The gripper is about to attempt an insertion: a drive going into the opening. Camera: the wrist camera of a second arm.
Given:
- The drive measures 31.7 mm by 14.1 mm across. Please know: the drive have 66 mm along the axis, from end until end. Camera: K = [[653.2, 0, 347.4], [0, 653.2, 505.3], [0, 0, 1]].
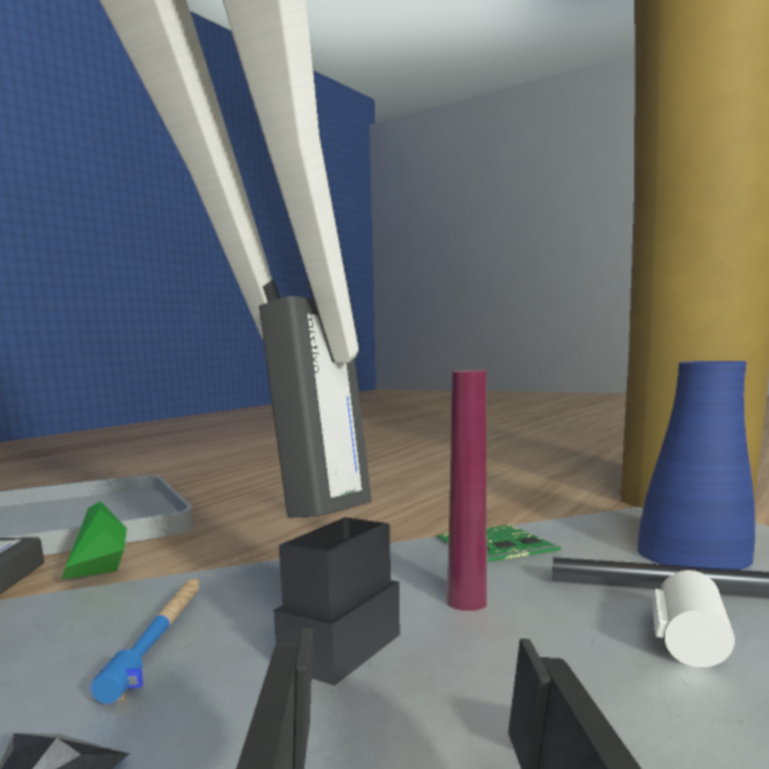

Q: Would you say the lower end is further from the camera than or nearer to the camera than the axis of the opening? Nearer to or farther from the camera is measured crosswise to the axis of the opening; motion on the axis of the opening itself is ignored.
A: further
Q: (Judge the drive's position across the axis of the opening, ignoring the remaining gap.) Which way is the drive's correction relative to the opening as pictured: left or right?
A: Right
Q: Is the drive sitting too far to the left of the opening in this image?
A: Yes
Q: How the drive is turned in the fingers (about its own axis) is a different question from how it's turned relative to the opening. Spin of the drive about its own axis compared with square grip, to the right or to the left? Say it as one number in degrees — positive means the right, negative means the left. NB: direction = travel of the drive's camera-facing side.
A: 0
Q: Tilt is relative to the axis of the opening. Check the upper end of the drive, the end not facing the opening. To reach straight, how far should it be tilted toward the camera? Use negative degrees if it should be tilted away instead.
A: 9°
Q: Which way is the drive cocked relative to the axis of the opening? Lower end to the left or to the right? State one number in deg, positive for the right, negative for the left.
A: 5
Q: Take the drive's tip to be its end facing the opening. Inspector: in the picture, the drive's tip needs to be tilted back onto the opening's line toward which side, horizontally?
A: Left
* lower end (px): (331, 509)
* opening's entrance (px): (336, 532)
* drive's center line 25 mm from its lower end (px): (321, 434)
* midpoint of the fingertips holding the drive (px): (314, 359)
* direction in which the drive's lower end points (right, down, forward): [0.12, 0.99, 0.10]
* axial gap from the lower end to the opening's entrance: 4 mm
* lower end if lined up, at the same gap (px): (336, 519)
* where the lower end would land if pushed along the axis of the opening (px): (331, 521)
